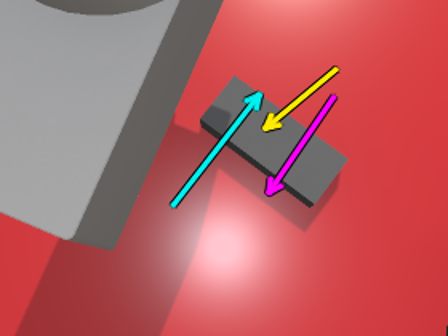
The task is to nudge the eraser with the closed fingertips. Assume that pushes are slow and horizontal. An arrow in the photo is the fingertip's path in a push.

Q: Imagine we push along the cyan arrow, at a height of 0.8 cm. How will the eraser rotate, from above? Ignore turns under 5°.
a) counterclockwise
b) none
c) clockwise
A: c
